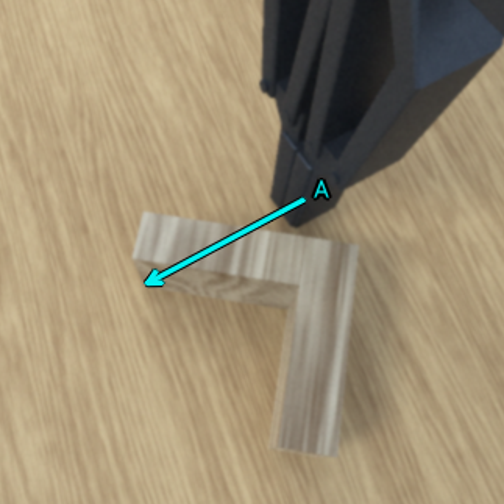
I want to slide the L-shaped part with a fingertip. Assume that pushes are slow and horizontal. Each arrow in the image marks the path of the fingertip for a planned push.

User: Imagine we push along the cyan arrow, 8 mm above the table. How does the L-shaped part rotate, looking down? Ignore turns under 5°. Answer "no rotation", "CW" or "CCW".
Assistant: CCW
